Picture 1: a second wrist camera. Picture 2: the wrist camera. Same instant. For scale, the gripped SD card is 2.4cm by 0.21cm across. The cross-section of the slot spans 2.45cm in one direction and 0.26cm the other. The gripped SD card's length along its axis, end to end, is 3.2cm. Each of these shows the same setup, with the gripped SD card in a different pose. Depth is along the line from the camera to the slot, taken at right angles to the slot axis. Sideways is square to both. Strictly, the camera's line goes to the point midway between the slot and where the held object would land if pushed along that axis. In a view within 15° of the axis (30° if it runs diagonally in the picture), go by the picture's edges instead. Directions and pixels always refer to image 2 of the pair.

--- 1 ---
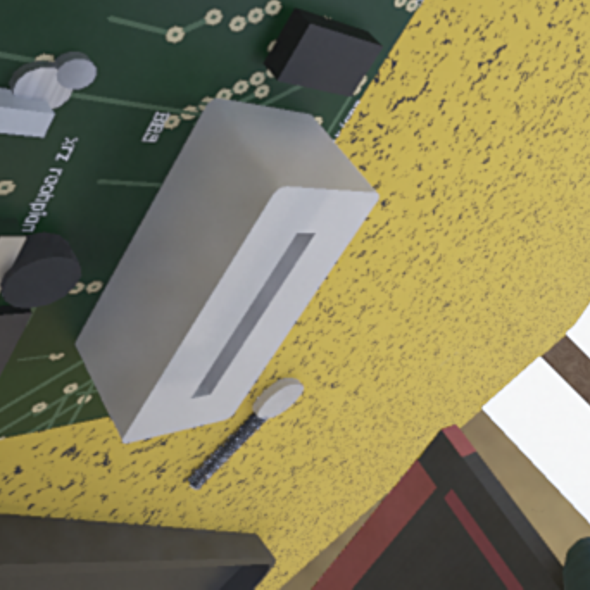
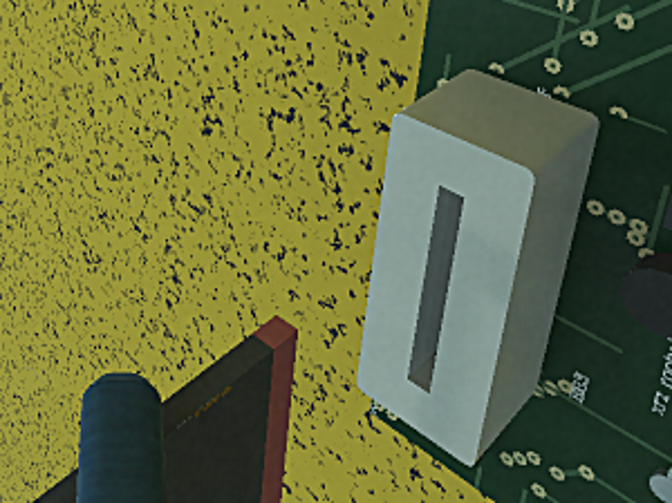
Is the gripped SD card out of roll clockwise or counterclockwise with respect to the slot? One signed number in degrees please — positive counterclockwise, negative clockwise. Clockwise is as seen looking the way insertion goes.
0
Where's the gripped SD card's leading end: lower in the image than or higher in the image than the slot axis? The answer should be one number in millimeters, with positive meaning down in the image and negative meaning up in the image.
0
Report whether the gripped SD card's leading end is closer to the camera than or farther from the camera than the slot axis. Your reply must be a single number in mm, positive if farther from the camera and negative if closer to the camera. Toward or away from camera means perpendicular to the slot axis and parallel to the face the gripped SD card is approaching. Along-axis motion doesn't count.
0
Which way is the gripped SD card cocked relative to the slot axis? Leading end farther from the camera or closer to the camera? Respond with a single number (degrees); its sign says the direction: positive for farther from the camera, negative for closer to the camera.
0
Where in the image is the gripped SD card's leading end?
(278, 434)

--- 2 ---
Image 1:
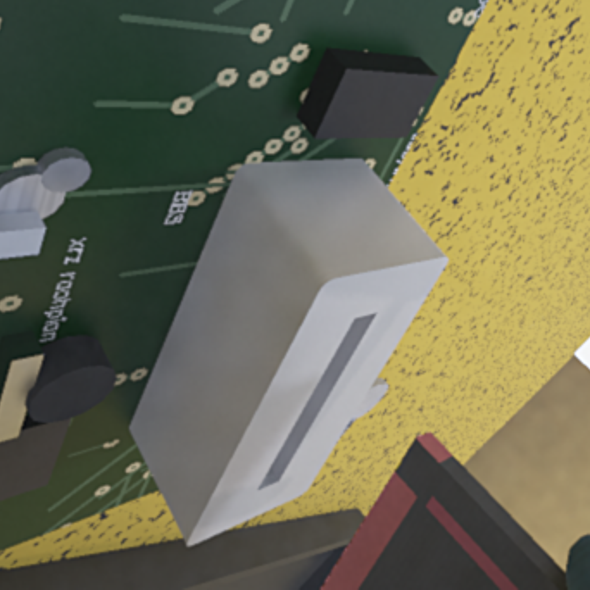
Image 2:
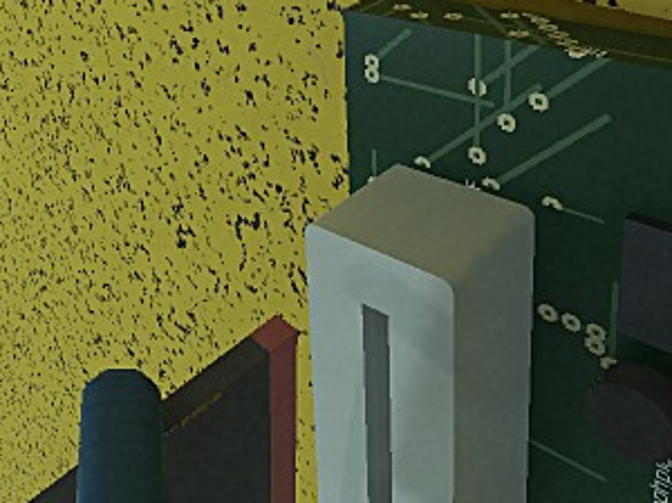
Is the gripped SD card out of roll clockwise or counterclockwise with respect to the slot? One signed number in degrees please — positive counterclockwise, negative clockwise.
-9
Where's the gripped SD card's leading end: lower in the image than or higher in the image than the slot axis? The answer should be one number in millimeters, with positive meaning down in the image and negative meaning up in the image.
-5
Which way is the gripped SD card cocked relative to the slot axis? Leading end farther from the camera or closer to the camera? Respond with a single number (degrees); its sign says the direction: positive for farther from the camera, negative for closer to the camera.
-7
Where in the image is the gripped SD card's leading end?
(288, 429)

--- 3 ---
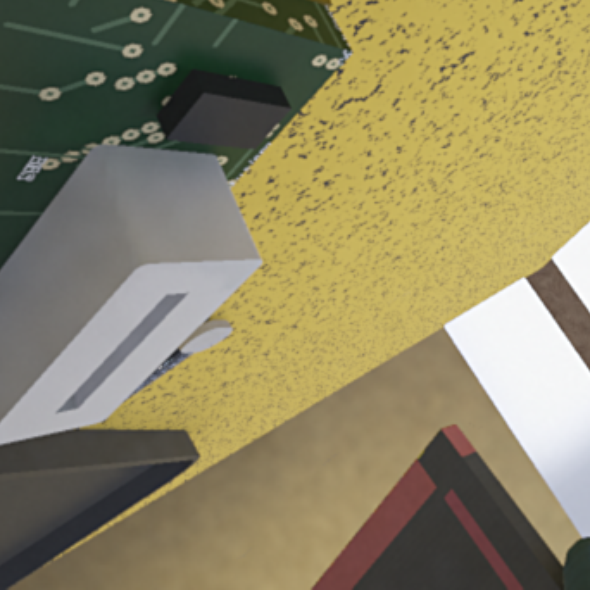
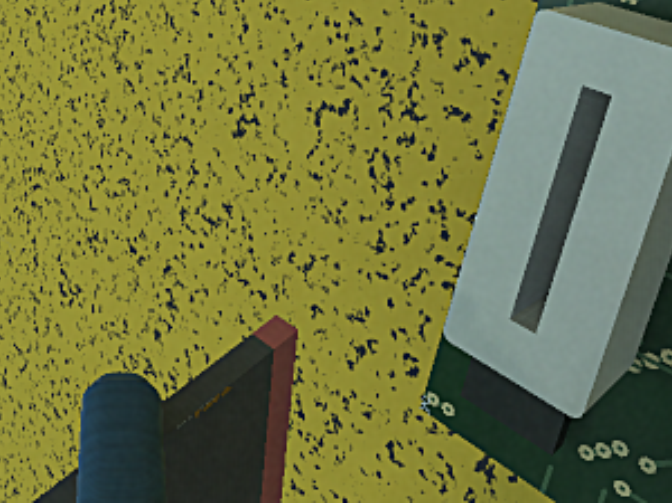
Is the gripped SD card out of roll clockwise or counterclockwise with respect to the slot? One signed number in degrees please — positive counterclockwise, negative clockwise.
0
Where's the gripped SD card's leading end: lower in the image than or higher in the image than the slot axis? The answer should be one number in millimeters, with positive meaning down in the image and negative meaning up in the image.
4
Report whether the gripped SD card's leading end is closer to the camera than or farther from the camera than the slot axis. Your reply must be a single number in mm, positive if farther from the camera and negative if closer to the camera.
19
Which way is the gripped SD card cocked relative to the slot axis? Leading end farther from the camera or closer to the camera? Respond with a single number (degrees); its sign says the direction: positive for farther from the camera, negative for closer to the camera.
-11
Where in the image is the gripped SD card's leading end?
(278, 434)

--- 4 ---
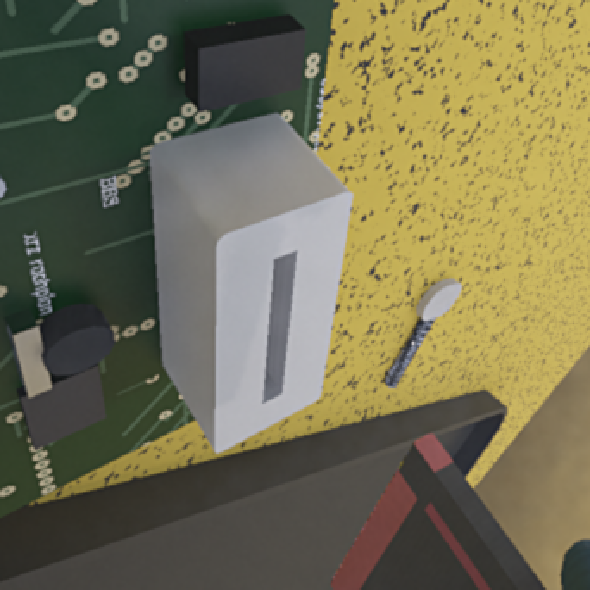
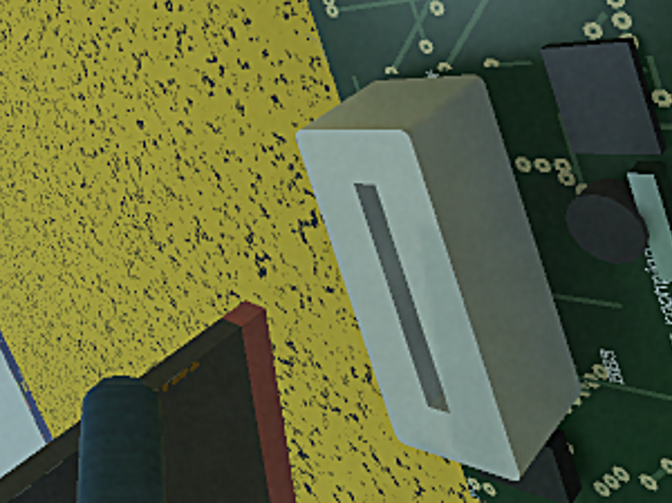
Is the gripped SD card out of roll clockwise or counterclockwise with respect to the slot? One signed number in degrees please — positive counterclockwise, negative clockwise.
-11
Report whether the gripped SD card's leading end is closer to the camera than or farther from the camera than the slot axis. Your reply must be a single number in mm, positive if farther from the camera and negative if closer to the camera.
-2
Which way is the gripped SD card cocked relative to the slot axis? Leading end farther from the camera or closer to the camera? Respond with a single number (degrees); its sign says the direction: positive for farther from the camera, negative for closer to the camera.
3
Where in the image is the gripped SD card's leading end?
(278, 434)

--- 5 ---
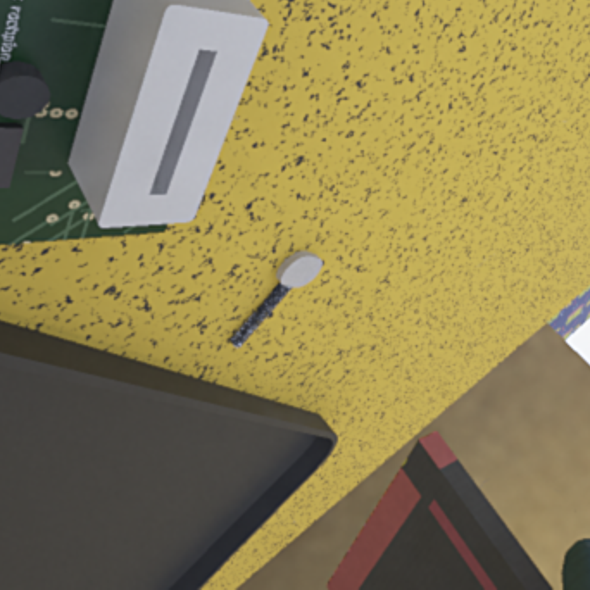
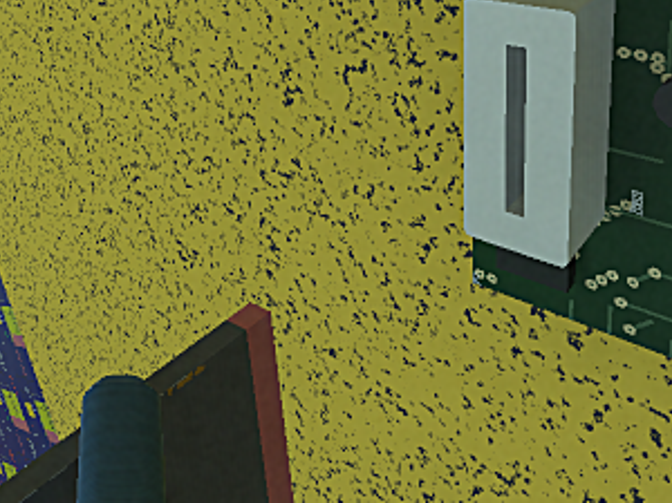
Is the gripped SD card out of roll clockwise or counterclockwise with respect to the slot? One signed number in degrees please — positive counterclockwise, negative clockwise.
4
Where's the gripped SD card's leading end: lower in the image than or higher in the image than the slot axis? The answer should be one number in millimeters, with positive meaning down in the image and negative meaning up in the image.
5
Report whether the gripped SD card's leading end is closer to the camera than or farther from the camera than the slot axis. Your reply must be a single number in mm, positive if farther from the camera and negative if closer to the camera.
-3
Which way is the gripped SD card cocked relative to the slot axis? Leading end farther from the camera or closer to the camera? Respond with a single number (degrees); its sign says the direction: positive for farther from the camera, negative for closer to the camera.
-1
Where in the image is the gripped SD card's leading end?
(278, 434)
